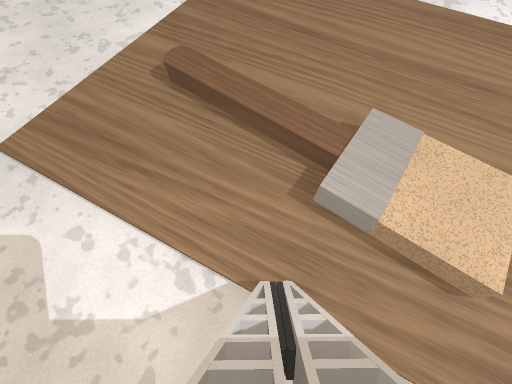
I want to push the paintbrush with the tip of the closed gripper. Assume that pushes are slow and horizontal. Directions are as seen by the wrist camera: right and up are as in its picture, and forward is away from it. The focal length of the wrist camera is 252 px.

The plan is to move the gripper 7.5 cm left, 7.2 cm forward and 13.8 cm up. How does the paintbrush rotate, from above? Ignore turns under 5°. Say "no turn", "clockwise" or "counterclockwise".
no turn
